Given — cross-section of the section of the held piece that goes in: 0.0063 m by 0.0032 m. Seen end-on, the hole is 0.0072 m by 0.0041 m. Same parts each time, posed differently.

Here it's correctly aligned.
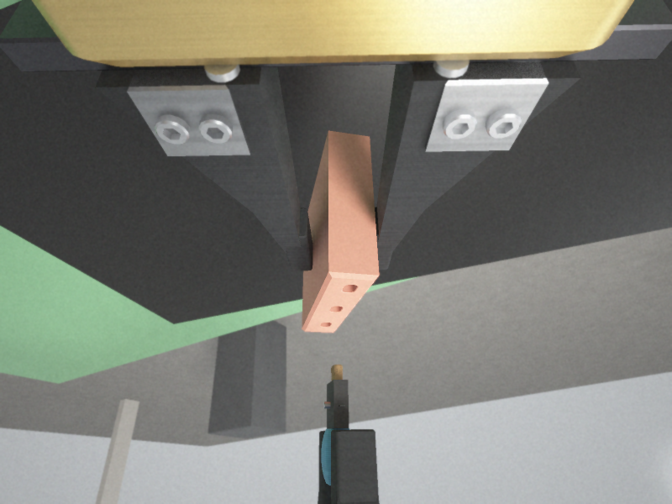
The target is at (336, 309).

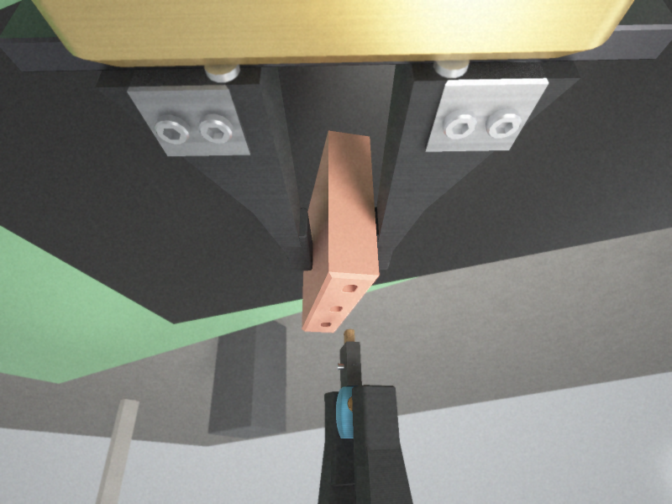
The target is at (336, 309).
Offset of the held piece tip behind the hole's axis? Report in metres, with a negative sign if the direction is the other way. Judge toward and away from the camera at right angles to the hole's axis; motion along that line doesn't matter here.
+0.0010
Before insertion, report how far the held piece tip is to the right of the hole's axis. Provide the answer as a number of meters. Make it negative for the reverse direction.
+0.0045
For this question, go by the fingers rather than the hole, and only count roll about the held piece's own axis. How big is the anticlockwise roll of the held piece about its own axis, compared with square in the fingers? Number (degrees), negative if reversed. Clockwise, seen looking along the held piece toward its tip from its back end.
+15
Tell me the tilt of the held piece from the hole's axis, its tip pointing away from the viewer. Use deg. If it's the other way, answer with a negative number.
+1
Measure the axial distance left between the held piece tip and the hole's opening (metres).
0.0077 m

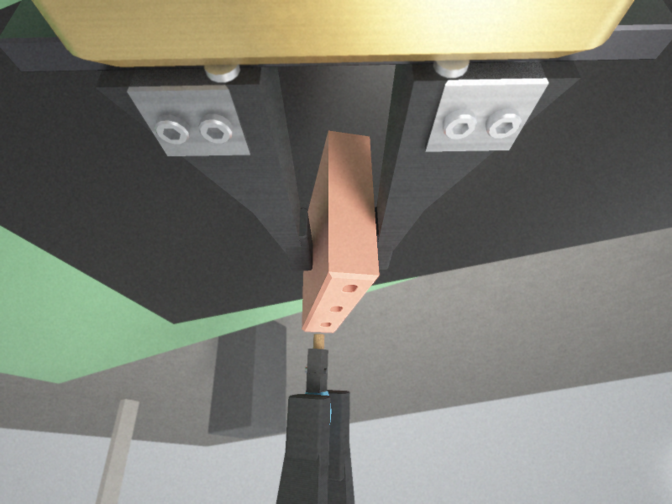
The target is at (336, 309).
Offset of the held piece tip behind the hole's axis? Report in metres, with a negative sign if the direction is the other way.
+0.0026
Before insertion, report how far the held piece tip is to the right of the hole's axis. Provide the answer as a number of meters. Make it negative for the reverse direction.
-0.0060
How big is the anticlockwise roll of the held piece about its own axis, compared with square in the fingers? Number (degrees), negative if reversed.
-9
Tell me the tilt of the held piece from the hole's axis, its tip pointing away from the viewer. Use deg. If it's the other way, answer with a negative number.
-10
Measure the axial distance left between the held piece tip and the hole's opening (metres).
0.0083 m

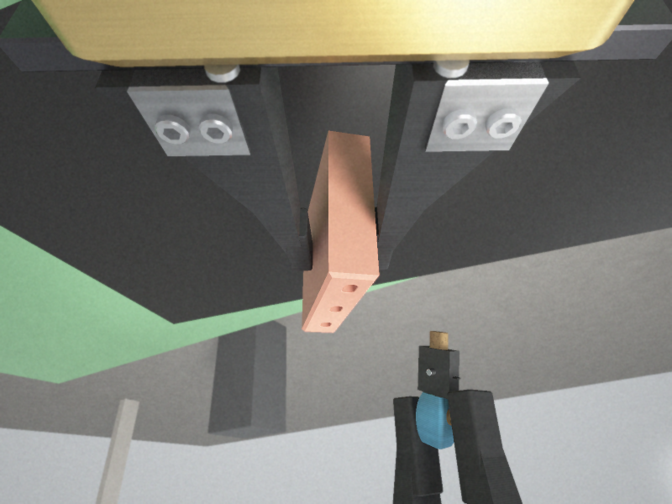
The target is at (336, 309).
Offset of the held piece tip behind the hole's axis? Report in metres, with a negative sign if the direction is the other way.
-0.0071
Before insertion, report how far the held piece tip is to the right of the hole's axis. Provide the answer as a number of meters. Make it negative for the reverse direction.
+0.0338
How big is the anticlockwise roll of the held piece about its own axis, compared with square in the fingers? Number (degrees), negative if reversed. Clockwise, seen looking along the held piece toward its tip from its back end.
+1
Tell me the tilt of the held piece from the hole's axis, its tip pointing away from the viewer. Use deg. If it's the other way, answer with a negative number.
-19
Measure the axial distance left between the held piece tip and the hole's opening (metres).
0.0114 m
